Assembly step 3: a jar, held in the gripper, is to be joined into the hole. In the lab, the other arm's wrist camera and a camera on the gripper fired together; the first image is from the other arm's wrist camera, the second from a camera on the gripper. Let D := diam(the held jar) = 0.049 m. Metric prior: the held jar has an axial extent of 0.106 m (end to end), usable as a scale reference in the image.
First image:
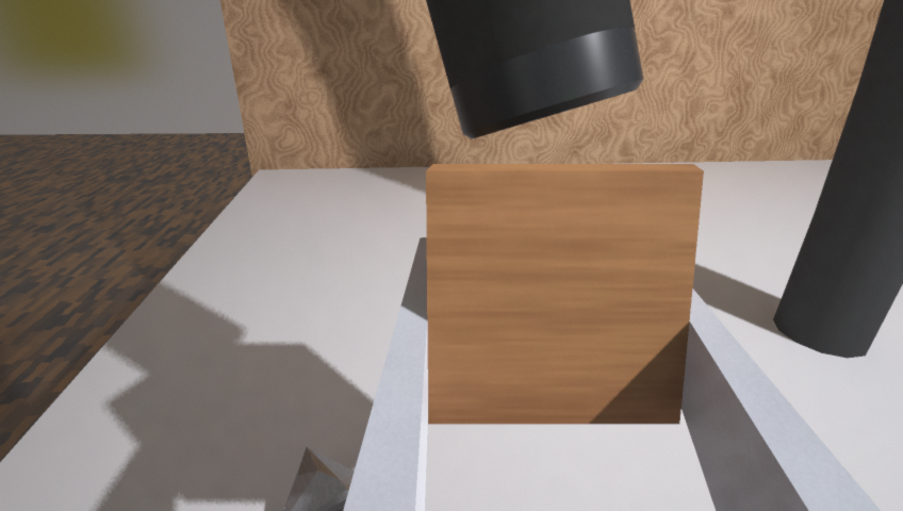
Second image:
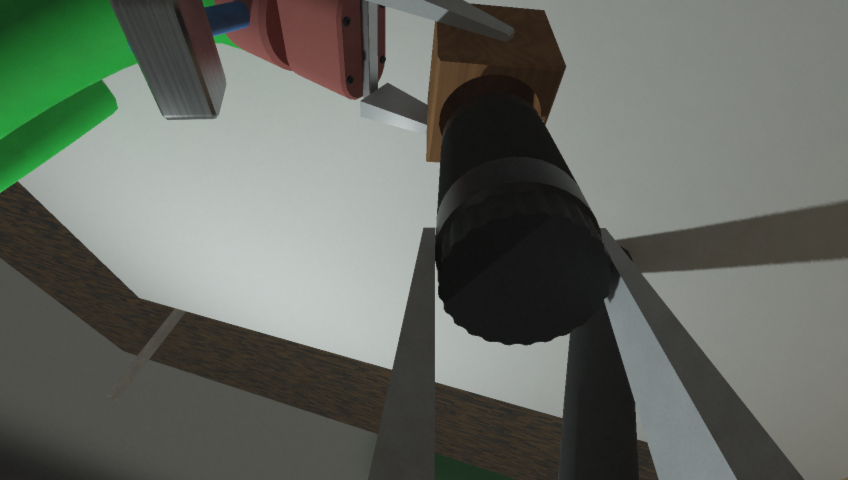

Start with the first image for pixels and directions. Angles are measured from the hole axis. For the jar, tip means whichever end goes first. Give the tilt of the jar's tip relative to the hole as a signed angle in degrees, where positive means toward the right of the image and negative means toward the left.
+15°
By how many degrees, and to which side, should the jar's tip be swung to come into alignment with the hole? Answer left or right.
15 degrees, left
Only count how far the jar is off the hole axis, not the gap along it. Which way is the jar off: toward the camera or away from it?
Away from the camera, 1.2 mm.
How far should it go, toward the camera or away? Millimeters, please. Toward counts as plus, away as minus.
+1.2 mm
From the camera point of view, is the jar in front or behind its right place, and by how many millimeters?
Behind, 1.2 mm
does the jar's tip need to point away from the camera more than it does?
no
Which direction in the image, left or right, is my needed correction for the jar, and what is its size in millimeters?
Left, 2.1 mm
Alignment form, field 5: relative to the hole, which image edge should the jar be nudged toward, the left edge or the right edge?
Left edge
